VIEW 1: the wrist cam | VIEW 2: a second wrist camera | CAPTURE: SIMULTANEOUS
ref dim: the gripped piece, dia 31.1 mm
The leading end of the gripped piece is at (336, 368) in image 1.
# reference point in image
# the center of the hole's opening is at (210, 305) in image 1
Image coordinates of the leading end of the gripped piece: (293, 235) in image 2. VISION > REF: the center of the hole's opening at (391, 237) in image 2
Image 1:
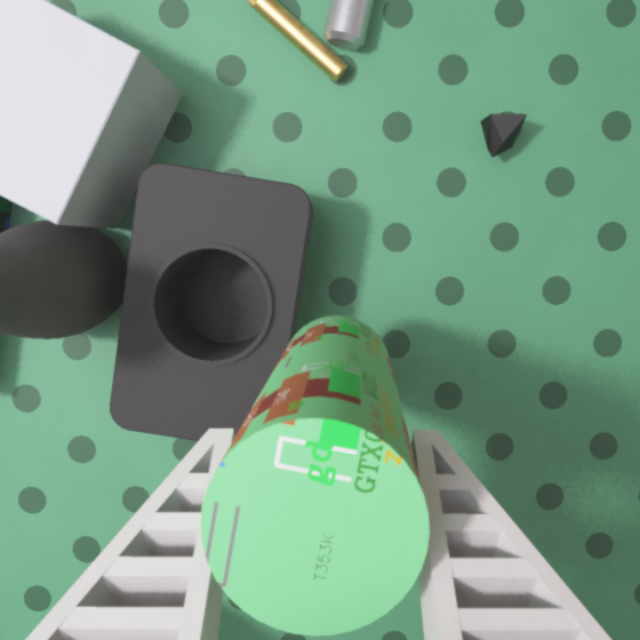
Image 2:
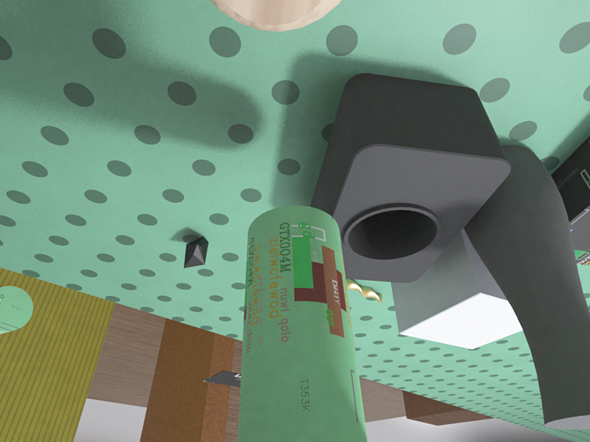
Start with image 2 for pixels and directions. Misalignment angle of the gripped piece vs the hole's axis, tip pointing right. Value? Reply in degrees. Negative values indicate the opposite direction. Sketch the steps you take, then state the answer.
Tip at (293, 235)
50 mm back along its center line: (300, 389)
If it were straight, that would be at (292, 390)
The difference has a component of 8.3 px right
At about 3.77 px/mm, that's 8.3 / 3.77 = 2.2 mm
Its tail end leans asin(2.2 / 50) = 3° that way, so its tip points left
Answer: -3

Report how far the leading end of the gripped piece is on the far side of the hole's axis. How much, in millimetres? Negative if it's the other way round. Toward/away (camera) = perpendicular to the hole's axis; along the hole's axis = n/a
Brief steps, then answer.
Tip at (293, 235), hole at (391, 237)
Gap along the axis ≈ 11.0 mm
Pushed straight in, it lands at (293, 209)
Its miss has a component of 35.8 px to the near side
Scale that way ≈ 1.57 px/mm
Offset = 35.8 / 1.57 = 22.8 mm
Answer: -22.8

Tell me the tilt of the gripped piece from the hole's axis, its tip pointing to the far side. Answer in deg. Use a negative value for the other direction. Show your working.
If it were straight, the gripped piece would be seen about 55° from end-on
It's seen about 54° from end-on
Its tail end leans 55 - 54 = 1° to the near side, so its tip points to the far side
Answer: 1
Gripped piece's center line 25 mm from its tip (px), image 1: (333, 389)
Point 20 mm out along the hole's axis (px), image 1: (197, 312)
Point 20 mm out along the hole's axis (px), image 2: (399, 282)
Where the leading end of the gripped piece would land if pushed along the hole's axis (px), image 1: (336, 361)

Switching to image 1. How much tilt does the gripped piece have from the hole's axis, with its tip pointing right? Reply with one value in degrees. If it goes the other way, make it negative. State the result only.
2

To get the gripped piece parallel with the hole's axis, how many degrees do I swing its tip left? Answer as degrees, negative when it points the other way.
2
